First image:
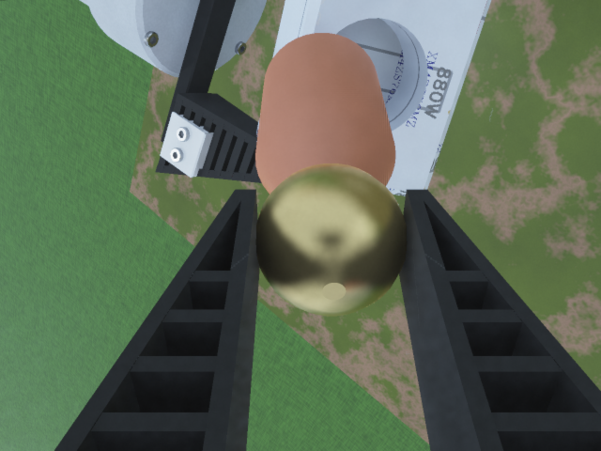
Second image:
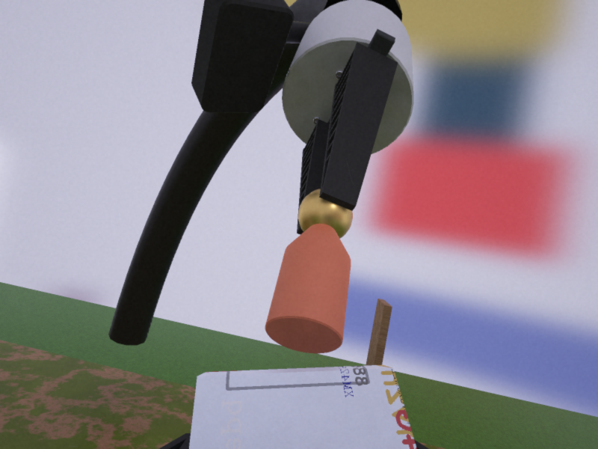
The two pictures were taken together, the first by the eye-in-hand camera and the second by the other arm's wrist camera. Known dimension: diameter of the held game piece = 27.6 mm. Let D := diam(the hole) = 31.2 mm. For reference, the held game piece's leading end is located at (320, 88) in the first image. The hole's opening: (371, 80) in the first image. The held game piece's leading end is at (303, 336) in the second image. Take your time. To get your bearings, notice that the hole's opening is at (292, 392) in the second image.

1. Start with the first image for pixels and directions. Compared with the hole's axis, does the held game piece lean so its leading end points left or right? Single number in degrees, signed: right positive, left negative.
10
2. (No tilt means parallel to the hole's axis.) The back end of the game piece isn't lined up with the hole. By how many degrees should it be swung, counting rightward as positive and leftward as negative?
+10°
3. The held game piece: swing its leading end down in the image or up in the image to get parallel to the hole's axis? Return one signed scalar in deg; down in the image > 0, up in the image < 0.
13
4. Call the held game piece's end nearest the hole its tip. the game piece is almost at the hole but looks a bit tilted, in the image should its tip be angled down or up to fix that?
its tip should be angled down.
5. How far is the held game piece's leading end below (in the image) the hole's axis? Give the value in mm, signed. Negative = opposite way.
-0.8
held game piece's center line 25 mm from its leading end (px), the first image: (324, 139)
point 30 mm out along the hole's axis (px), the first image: (411, 105)
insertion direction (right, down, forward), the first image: [-0.18, -0.40, 0.90]
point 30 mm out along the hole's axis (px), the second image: (286, 318)
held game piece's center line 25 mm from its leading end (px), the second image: (314, 277)
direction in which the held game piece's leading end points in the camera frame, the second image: [-0.18, 0.74, -0.65]
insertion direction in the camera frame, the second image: [0.09, 0.68, -0.73]
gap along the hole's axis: 12.2 mm
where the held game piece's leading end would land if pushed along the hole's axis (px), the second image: (306, 371)
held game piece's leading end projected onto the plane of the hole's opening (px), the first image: (310, 79)
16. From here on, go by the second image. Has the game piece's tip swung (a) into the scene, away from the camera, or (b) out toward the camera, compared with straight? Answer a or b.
a
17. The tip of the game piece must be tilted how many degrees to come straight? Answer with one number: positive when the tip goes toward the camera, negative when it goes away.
+5°
